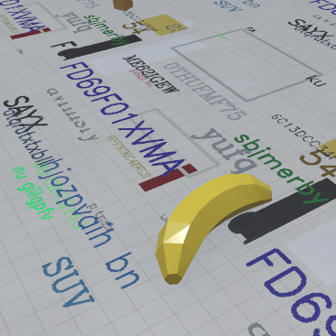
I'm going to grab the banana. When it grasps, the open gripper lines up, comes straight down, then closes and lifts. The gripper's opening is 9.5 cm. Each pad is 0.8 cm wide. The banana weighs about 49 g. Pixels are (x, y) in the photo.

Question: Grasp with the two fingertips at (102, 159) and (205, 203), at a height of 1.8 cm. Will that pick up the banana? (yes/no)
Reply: no
